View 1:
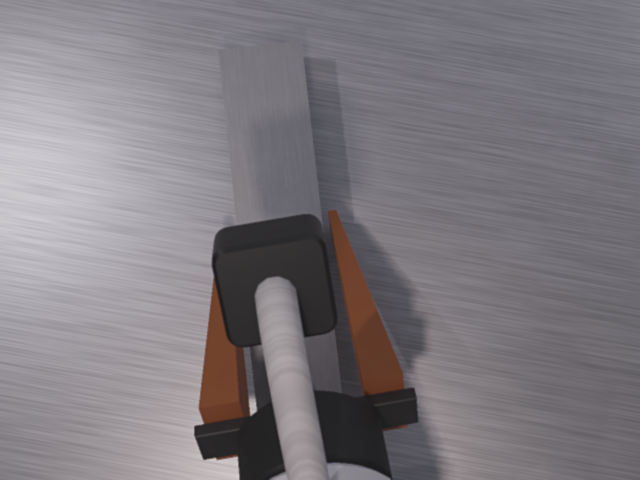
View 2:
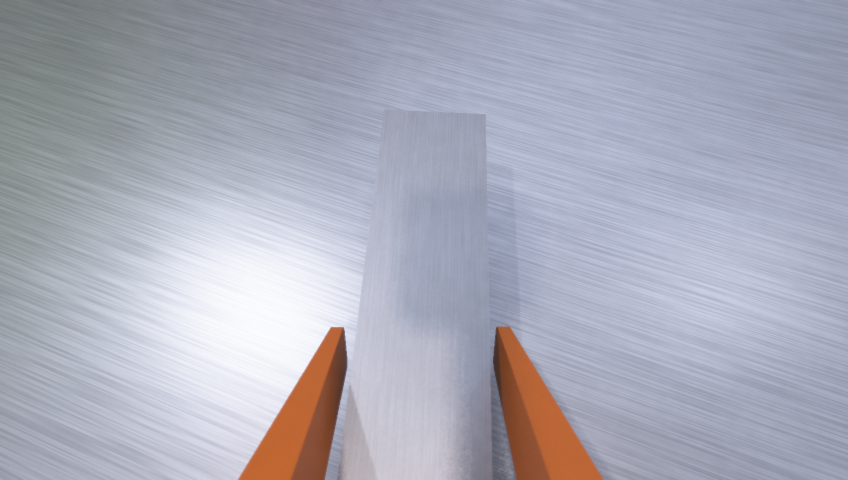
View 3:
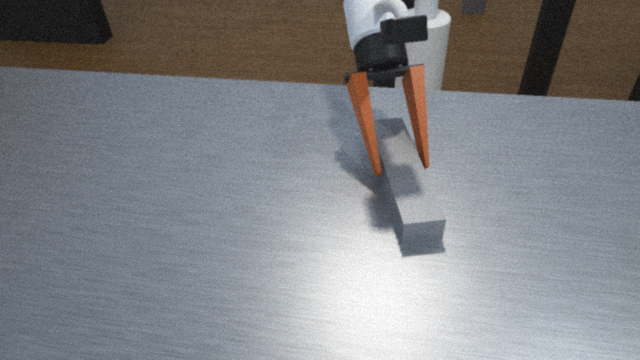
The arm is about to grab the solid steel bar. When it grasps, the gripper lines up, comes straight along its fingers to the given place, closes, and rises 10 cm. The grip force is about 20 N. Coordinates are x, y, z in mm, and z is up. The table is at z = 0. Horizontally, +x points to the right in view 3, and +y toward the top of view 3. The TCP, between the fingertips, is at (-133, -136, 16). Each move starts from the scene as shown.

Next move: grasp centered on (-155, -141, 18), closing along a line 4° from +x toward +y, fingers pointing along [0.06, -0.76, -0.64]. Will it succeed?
No.

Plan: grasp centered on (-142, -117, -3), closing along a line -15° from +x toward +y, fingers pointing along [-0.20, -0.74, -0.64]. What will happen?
A finger hits the solid steel bar on the way in.

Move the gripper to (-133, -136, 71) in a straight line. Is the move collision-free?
Yes.

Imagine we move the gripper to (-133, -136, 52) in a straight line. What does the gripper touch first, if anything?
Nothing

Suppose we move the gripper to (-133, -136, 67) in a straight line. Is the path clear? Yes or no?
Yes
